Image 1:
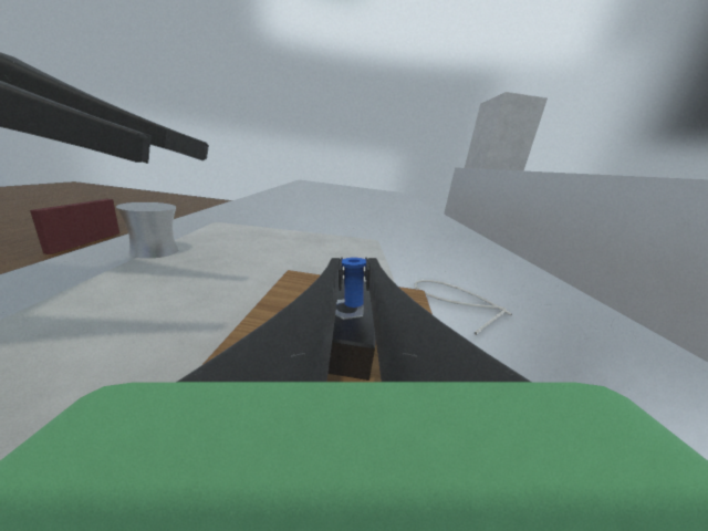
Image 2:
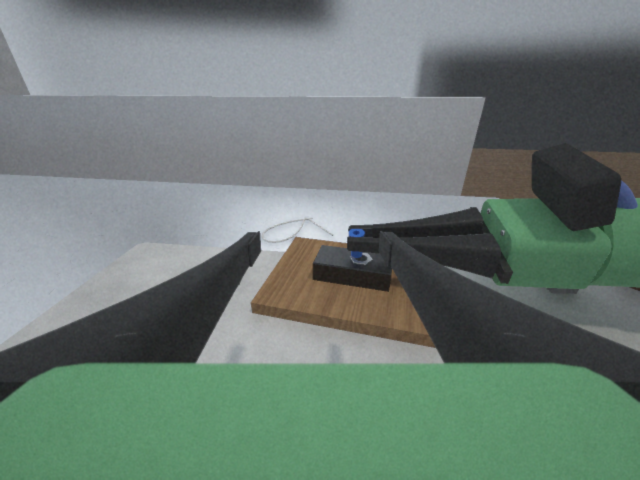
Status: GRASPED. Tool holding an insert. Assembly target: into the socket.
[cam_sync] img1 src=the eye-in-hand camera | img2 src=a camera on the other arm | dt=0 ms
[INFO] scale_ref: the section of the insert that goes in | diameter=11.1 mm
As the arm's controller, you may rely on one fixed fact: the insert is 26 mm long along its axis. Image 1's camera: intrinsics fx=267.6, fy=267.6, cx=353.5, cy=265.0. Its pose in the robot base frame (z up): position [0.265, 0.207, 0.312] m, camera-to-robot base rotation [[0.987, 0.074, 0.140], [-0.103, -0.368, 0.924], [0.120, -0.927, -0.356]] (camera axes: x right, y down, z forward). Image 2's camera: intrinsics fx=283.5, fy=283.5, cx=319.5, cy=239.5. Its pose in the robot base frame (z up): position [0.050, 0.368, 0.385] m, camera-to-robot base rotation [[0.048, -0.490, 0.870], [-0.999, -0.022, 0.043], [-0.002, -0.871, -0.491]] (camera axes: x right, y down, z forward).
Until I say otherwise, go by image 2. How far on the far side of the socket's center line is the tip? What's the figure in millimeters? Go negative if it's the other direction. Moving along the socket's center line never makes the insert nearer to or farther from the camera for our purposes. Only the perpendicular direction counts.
4
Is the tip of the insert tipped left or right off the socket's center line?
Right
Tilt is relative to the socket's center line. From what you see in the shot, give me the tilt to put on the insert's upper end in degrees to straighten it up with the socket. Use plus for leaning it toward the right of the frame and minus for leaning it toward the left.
4°
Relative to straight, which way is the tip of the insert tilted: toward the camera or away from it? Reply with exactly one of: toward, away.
away
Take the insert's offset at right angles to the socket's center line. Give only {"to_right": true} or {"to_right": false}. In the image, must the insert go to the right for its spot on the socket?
{"to_right": true}
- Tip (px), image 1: [353, 303]
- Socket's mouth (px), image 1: [346, 307]
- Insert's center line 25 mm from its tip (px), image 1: [353, 262]
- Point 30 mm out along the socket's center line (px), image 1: [352, 258]
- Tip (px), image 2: [356, 254]
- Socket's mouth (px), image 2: [361, 257]
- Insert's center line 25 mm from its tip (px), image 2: [356, 233]
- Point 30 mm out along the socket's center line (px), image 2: [363, 230]
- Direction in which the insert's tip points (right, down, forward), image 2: [0.09, 0.81, 0.58]
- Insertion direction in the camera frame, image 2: [0.00, 0.87, 0.49]
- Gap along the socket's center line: 1 mm
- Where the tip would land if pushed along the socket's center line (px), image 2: [356, 255]
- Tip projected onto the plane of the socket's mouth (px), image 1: [353, 304]
